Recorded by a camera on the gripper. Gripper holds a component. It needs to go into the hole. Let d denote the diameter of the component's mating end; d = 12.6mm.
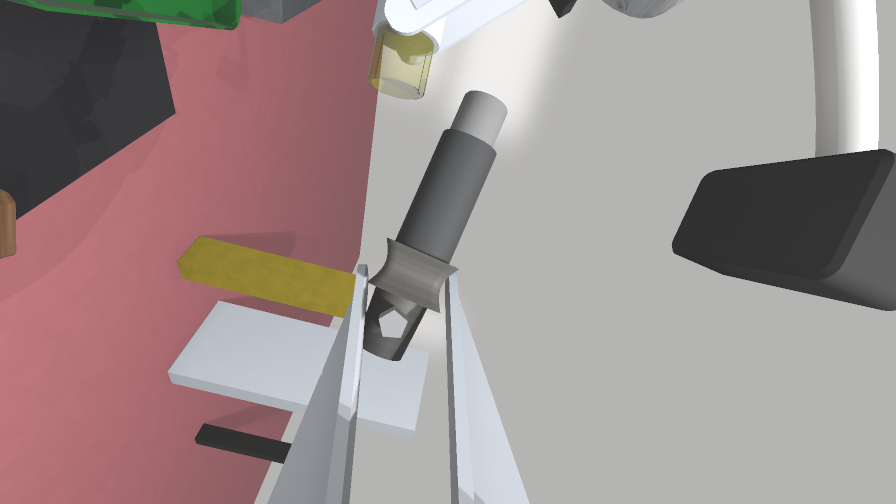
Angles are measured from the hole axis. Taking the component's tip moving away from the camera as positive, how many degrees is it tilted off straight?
3°

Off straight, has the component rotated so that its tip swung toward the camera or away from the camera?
Away from the camera

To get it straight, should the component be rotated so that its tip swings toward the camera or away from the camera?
Toward the camera

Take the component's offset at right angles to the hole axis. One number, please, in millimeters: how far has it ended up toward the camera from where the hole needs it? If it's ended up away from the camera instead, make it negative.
+13.0 mm

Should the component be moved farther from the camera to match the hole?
Yes

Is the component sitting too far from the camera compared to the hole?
No

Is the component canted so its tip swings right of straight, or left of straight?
Right

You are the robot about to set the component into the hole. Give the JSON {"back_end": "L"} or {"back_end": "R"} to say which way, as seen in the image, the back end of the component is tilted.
{"back_end": "L"}

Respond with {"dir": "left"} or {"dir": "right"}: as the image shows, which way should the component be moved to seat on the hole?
{"dir": "left"}

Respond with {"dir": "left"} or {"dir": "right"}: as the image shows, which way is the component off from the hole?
{"dir": "right"}

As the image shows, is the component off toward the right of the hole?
Yes
